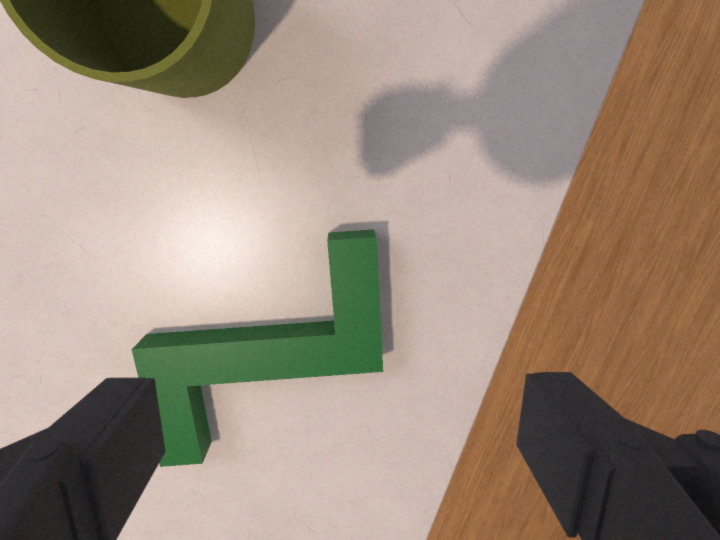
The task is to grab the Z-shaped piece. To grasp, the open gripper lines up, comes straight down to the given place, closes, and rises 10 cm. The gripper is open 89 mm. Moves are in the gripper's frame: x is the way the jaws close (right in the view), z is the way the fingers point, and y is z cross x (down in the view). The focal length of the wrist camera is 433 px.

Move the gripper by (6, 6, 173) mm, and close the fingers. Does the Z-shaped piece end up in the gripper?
Yes
